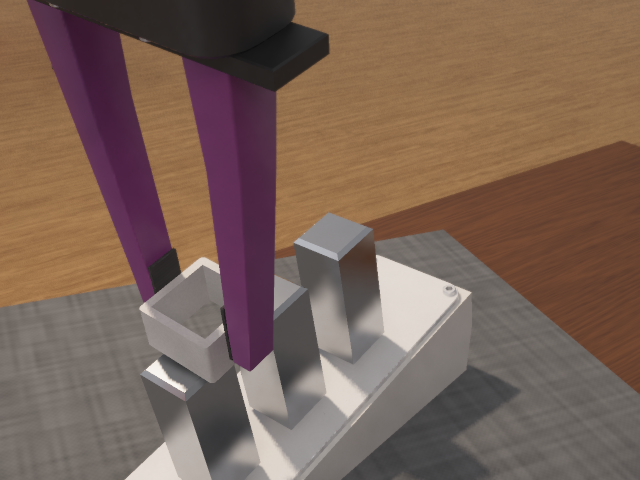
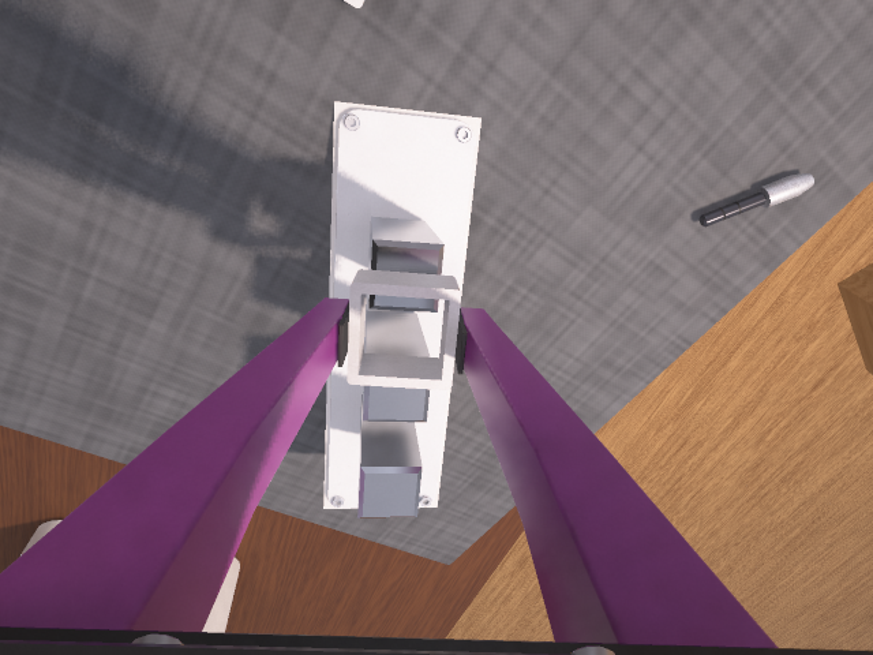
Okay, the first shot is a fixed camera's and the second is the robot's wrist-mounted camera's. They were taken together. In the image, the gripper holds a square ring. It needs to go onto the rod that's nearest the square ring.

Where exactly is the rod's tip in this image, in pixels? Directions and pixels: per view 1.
(185, 362)
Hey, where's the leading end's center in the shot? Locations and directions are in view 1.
(211, 335)
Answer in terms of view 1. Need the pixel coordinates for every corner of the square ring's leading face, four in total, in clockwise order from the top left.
(147, 344), (209, 291), (274, 327), (213, 385)
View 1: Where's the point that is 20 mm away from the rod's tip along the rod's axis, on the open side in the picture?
(172, 321)
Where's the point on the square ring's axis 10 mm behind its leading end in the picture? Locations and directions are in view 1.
(207, 316)
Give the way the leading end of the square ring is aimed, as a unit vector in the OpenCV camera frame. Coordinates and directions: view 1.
[0.05, 0.75, 0.66]
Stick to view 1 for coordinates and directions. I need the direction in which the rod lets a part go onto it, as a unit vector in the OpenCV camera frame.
[0.12, 0.78, 0.61]
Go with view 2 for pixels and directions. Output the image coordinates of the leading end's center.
(404, 319)
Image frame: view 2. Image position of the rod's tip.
(406, 278)
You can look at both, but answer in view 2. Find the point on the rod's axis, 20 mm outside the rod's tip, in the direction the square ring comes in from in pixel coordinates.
(411, 294)
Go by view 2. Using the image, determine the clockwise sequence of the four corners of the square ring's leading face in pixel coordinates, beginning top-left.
(357, 268), (456, 276), (447, 367), (353, 361)
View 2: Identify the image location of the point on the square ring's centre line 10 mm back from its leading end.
(403, 329)
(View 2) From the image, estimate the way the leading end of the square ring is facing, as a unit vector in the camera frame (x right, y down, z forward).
[-0.04, -0.32, 0.95]
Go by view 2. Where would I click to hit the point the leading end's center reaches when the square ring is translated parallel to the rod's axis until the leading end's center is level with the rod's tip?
(403, 318)
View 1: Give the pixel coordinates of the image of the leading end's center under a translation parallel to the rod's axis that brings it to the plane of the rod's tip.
(212, 338)
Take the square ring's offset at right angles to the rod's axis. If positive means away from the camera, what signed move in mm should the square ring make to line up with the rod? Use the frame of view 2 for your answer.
-13.1 mm
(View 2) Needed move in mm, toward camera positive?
13.1 mm
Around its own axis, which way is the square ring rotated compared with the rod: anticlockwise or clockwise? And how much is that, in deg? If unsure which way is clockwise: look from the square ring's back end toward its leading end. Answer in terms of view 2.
anticlockwise, 0.5 deg
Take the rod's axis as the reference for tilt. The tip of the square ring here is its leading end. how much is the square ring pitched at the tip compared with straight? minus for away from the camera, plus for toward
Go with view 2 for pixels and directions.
-1.7°
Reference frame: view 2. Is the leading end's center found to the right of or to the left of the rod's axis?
left
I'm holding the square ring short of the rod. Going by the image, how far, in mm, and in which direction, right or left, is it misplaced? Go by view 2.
4.3 mm, left
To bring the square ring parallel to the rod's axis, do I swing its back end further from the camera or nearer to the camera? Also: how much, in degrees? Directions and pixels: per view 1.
further, 4.4 deg
